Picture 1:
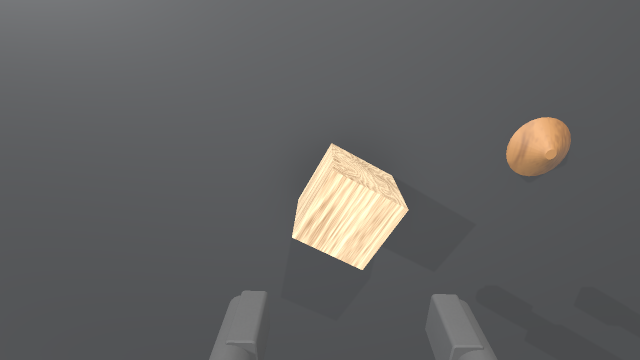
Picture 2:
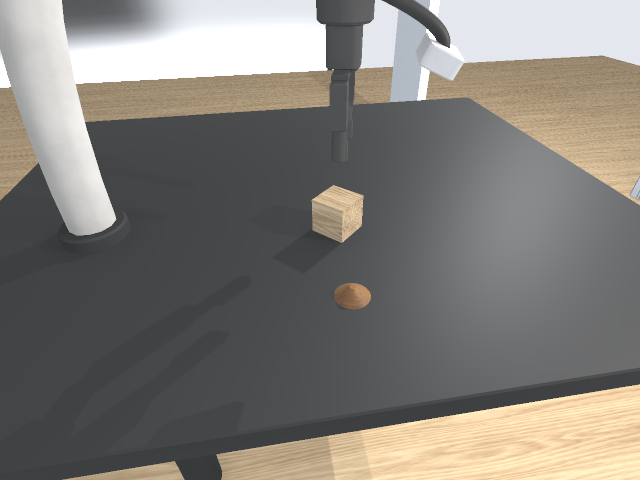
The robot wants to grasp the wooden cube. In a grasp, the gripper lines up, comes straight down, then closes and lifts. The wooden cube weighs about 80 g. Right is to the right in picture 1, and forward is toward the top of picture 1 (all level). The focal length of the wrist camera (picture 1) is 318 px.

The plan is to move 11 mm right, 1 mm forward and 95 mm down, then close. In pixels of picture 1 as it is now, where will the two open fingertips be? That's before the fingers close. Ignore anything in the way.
(309, 197) and (402, 199)

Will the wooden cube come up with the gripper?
No
